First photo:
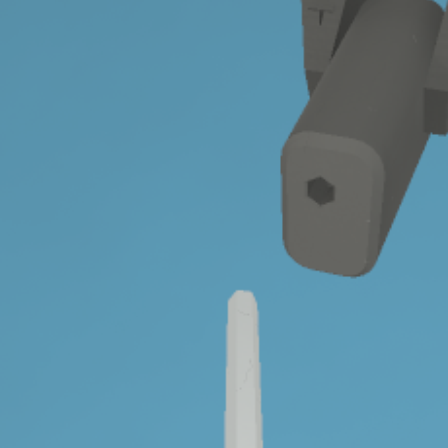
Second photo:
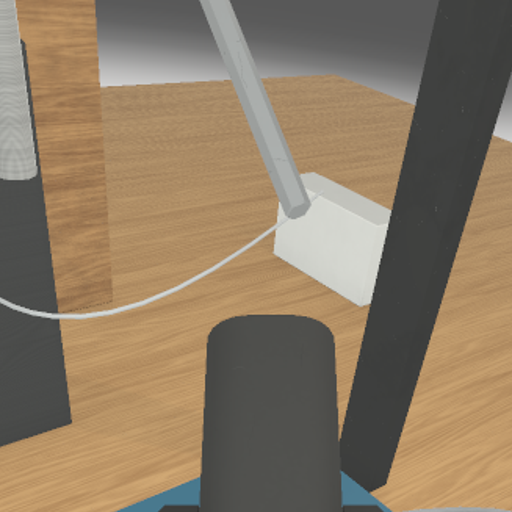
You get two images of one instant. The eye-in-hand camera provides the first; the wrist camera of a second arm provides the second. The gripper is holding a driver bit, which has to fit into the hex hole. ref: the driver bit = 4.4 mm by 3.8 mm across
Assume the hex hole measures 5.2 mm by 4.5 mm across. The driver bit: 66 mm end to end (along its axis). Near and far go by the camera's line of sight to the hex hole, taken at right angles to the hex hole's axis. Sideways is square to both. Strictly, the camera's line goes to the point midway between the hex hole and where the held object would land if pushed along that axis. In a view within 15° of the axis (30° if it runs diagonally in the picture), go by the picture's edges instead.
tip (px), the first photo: x=242, y=302
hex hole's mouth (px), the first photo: x=320, y=192
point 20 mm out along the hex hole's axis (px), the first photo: x=279, y=274
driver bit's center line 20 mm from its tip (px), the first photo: x=243, y=369
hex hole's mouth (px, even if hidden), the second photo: x=280, y=355
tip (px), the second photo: x=298, y=211
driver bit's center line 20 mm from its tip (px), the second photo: x=253, y=98
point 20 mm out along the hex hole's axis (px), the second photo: x=280, y=250
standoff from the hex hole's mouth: 27.7 mm
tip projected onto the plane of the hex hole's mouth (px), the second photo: x=302, y=353
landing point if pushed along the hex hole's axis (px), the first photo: x=302, y=187
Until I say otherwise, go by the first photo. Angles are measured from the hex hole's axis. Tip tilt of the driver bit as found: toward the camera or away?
As found, the tip is tilted 25° away from the camera.
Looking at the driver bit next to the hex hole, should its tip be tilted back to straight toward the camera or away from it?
Its tip should be tilted back toward the camera.
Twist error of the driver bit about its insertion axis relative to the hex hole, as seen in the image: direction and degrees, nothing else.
counterclockwise 21°
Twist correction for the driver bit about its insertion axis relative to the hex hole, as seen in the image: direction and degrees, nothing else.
clockwise 21°
